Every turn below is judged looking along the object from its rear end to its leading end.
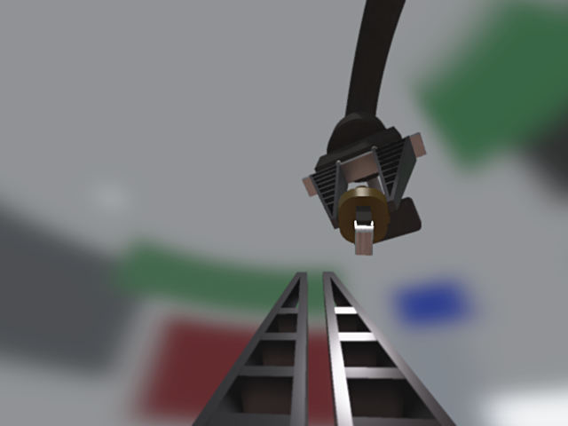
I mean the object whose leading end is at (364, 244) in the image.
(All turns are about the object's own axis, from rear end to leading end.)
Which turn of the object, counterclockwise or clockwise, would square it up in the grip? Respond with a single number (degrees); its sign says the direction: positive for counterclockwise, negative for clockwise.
-20
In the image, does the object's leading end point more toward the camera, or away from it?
toward
